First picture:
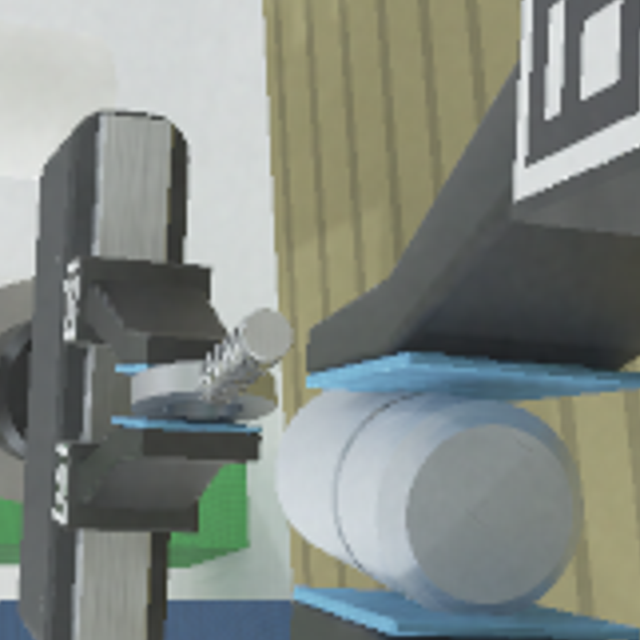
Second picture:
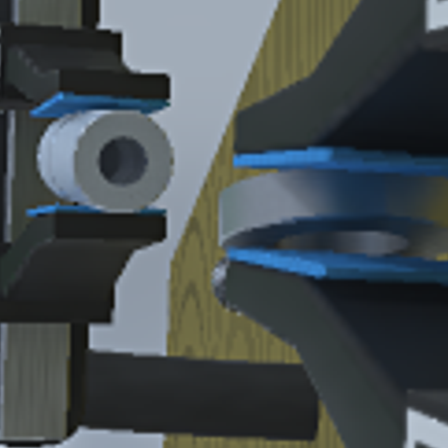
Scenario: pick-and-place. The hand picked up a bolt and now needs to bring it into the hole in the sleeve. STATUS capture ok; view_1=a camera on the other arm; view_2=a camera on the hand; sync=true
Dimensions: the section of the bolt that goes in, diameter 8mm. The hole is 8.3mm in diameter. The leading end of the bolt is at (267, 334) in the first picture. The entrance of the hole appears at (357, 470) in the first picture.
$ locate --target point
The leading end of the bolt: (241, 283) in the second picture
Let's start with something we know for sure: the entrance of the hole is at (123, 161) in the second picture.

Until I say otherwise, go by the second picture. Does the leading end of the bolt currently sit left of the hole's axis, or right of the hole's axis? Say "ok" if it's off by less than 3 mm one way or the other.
ok

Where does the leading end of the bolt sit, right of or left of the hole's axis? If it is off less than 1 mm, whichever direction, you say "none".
right

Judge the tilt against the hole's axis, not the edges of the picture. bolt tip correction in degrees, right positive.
-2

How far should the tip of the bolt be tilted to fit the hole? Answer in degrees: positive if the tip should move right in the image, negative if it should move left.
-2°

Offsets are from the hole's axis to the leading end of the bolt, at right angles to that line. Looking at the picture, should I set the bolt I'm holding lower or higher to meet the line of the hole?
higher

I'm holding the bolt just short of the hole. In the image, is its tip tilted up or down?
Down

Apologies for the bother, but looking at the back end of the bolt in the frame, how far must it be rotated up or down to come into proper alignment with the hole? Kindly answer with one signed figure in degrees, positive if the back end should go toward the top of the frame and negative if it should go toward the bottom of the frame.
-17°
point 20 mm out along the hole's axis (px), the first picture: (306, 452)
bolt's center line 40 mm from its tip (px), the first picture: (197, 400)
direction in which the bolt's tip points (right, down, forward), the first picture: [0.30, -0.23, -0.93]
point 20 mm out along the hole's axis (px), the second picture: (153, 164)
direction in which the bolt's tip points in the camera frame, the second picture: [-0.24, 0.29, 0.93]
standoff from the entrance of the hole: 55.4 mm
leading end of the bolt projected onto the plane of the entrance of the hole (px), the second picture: (135, 244)
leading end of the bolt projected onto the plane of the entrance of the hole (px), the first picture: (395, 336)
